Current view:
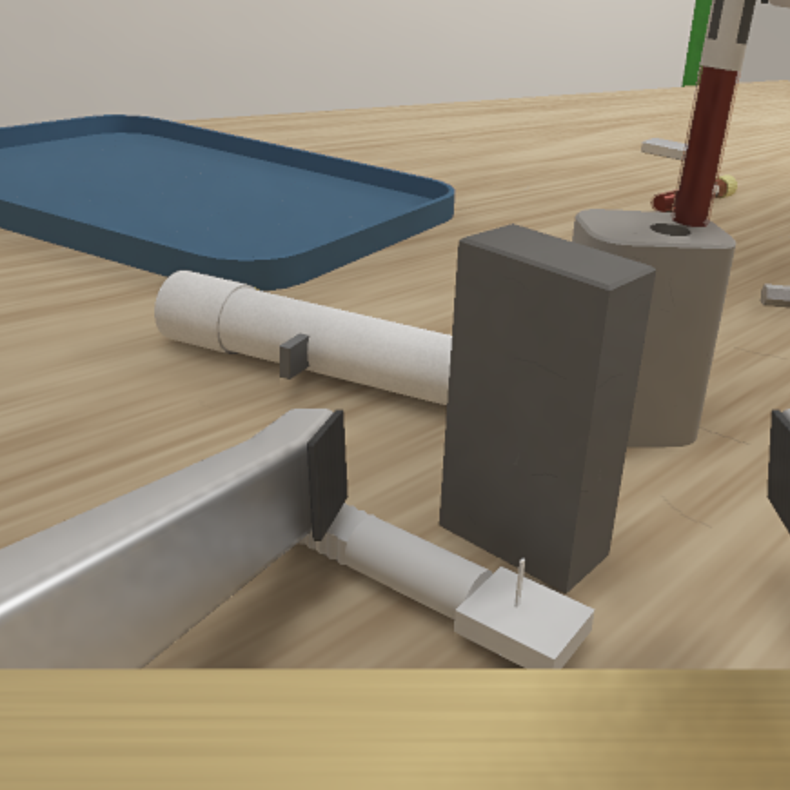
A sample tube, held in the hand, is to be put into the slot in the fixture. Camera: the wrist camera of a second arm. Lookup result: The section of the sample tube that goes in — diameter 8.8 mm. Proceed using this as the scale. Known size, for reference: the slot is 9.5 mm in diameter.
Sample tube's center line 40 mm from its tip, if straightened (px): (721, 38)
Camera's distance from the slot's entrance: 20.1 cm
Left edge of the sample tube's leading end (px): (672, 219)
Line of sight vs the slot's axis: 74.7°
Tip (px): (689, 222)
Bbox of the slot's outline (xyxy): [649, 223, 691, 236]
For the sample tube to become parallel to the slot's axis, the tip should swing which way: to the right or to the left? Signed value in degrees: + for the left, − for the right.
-1.4
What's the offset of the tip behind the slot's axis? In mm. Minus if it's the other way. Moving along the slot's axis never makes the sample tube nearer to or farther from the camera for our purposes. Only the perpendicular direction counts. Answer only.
3.2
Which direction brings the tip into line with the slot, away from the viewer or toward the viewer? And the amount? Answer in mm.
Toward, 3.2 mm
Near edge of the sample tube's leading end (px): (688, 226)
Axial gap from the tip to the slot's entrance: 1.4 mm
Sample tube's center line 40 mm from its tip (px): (726, 39)
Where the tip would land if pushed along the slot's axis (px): (688, 228)
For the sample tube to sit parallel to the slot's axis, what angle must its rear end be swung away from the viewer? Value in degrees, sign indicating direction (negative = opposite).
-3.5
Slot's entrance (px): (670, 229)
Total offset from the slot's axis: 5.1 mm
